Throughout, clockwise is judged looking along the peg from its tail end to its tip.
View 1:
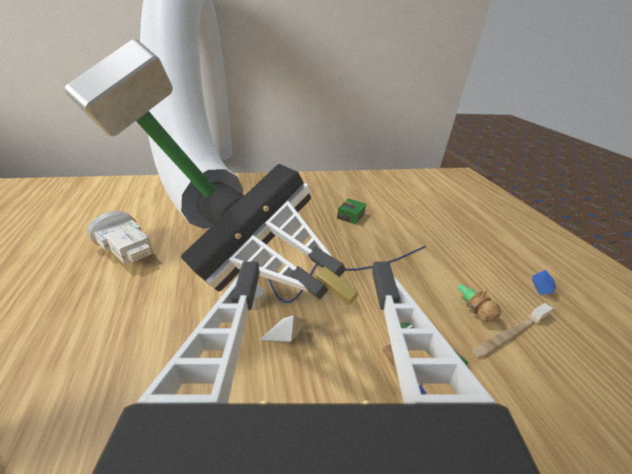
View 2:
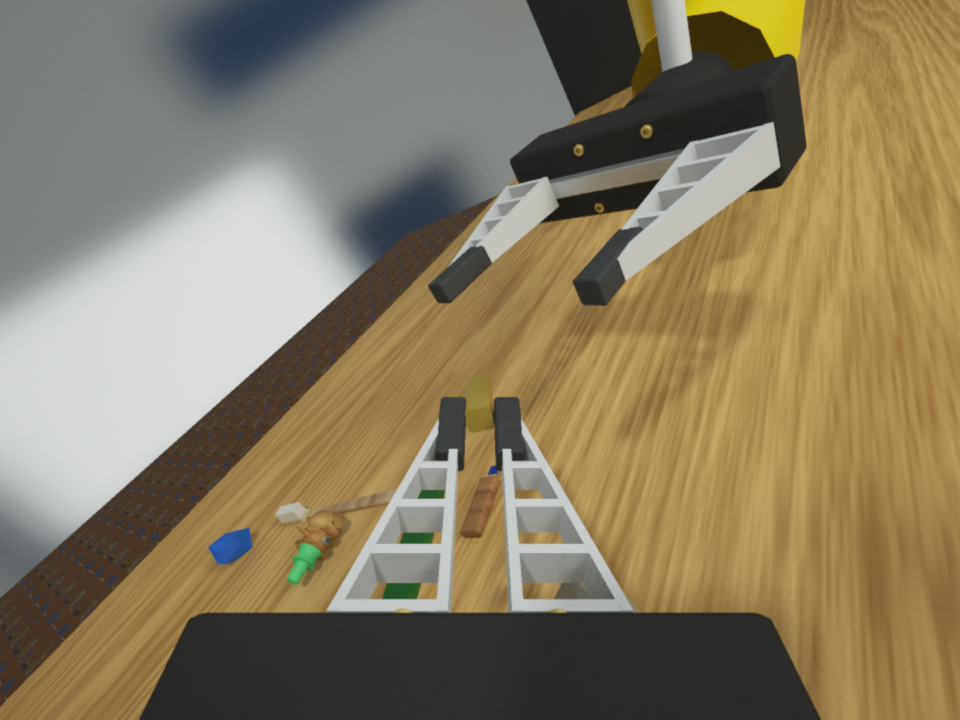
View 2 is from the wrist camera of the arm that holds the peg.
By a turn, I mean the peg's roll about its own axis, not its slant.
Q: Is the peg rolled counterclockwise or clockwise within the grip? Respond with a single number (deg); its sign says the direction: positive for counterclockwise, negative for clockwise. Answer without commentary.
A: 13.4
